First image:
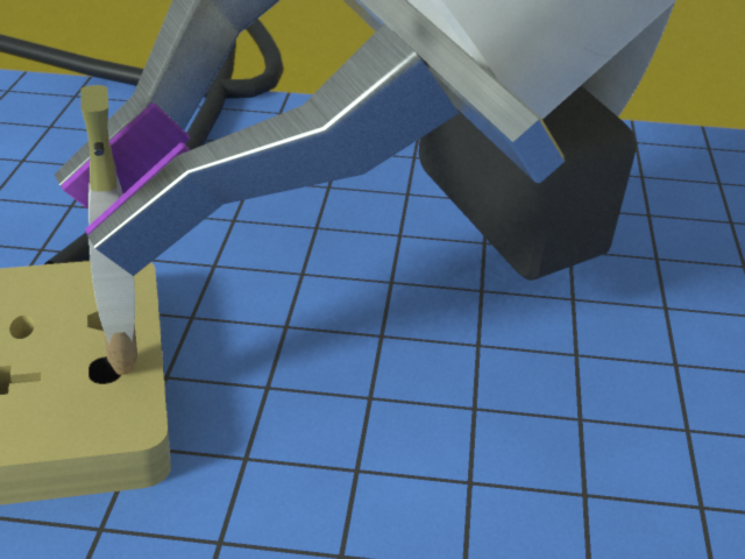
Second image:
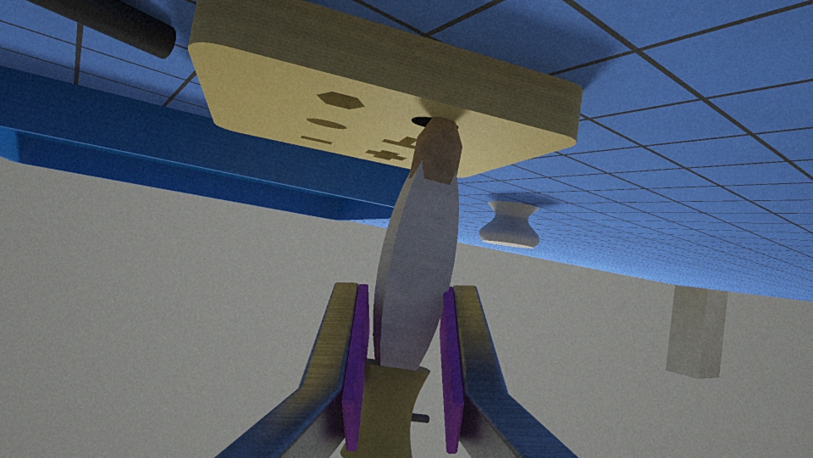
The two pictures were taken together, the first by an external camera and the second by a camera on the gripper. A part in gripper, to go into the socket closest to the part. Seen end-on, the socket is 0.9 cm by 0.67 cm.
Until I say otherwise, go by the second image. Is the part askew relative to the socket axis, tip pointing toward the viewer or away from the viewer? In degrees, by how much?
Away, 1 degree

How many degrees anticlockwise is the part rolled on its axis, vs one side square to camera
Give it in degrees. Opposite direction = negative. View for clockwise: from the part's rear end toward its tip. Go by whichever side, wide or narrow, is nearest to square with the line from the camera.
-18

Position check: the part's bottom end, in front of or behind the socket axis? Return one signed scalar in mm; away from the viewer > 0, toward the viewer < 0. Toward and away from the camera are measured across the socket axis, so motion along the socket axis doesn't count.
-3.4

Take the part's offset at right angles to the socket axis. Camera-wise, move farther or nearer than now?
Farther

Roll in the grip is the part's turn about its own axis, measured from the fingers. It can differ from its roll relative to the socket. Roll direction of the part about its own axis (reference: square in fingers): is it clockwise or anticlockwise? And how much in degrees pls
Clockwise, 17 degrees

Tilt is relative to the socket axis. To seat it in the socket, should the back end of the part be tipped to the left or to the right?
right

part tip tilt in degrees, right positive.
3
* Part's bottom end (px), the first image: [123, 368]
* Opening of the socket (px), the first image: [105, 370]
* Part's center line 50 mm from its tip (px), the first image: [99, 142]
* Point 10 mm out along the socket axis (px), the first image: [100, 330]
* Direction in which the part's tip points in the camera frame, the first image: [-0.03, 0.86, 0.51]
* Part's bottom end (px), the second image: [444, 121]
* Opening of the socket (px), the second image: [434, 124]
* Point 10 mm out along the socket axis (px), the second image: [426, 177]
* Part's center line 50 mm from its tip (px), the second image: [387, 405]
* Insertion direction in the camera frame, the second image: [0.15, -0.99, 0.07]
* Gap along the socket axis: 0.3 mm
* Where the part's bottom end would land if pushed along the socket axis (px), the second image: [444, 119]
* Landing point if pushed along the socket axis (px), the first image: [124, 369]

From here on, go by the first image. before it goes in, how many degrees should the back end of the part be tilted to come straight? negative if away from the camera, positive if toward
+3°

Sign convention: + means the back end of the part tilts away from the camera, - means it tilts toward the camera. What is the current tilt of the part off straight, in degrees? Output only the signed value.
+3
